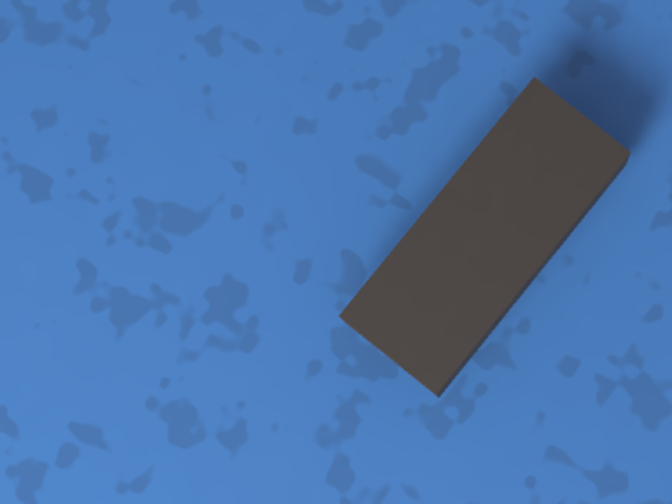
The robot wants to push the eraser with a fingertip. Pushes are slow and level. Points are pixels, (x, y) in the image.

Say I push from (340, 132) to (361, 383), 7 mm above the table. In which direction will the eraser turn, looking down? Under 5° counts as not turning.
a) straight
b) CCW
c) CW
b
